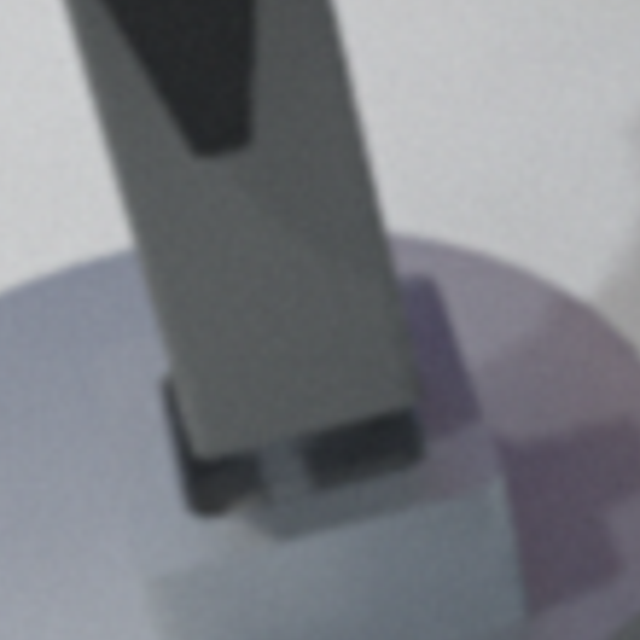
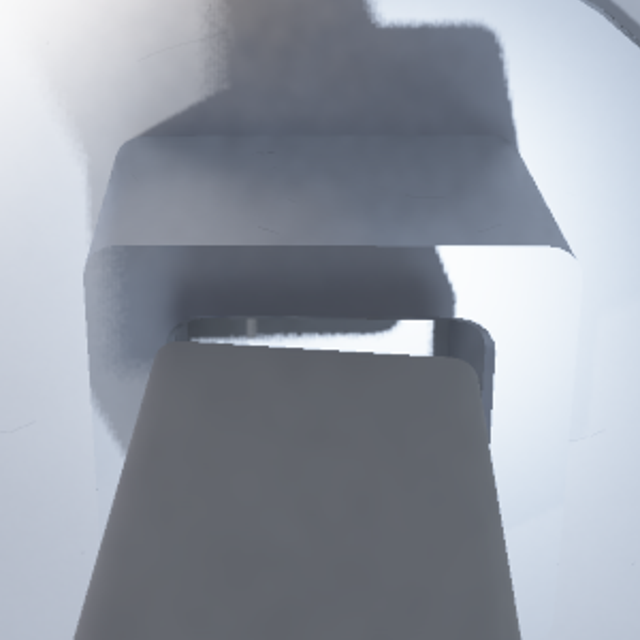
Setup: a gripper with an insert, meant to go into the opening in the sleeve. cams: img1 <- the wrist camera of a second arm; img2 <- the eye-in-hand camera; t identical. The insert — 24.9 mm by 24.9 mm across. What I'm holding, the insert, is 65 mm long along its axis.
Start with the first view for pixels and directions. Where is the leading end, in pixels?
(295, 368)

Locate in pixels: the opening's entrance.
(292, 415)

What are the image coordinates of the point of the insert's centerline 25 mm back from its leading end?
(245, 179)

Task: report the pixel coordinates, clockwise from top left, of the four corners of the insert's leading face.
(168, 336), (386, 282), (427, 402), (195, 461)

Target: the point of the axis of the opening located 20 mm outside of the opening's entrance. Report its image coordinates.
(256, 277)

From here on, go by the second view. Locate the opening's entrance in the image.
(327, 455)

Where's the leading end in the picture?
(312, 483)

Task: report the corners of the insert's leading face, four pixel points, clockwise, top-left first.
(152, 339), (480, 359), (465, 621), (163, 593)

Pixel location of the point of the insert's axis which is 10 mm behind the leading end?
(306, 582)

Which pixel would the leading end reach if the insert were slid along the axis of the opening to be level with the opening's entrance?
(309, 439)

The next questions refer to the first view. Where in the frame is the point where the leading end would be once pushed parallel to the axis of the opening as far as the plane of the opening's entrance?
(303, 403)

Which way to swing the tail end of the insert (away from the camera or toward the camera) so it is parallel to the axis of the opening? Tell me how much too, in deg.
toward, 5°

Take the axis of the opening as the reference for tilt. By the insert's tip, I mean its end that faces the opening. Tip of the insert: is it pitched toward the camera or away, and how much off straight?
Toward, 5°

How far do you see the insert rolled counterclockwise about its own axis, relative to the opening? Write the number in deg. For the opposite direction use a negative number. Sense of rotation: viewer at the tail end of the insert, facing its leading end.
0

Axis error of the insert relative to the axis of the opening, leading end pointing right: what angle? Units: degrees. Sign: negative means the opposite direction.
0

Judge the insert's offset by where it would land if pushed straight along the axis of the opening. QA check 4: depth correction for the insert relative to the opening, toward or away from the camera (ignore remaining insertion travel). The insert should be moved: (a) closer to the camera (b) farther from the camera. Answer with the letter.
a
